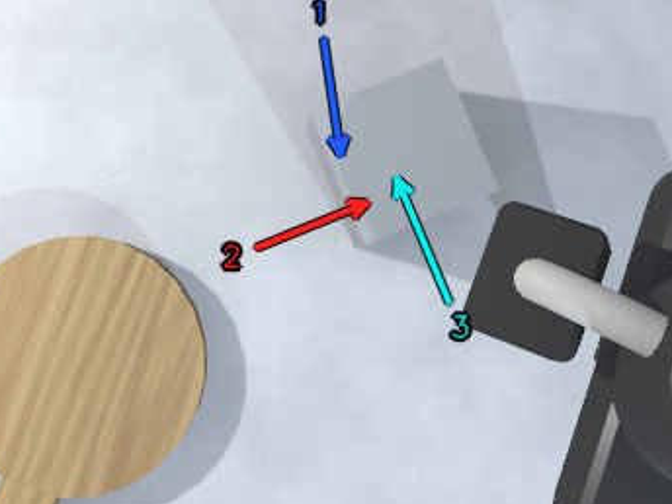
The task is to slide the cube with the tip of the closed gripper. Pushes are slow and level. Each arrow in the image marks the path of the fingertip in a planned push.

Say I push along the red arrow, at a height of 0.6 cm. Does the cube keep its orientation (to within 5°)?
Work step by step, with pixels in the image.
The push goes from [257, 247] to [366, 203].
In the image, it goes mostly right.
The center of mass is at [395, 158]. Projected to the push's height, it's at [390, 164].
The push's line passes below the center of mass.
Pushing right, below the center of mass, turns it counterclockwise.
Answer: No.
